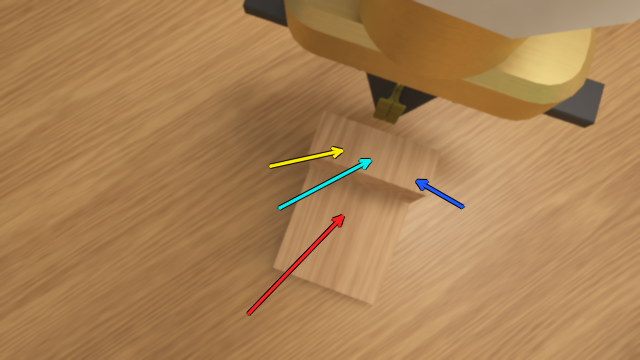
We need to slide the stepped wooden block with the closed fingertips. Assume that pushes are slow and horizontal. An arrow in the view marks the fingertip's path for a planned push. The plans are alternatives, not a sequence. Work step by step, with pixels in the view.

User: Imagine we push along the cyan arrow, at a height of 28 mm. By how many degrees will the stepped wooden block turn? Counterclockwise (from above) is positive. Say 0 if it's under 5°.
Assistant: Center of mass: [357, 192]
Path: [279, 208] to [369, 160]
Looking along the push, its line passes 10 mm left of the center of mass.
Pushing on the left turns it clockwise.
Answer: -20

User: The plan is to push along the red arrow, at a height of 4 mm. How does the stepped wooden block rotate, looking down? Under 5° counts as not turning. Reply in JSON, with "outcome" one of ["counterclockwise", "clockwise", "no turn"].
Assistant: Center of mass: [357, 192]
Path: [248, 313] to [342, 216]
Looking along the push, its line passes 3 mm right of the center of mass.
That leaves almost no lever to turn it.
Answer: {"outcome": "no turn"}
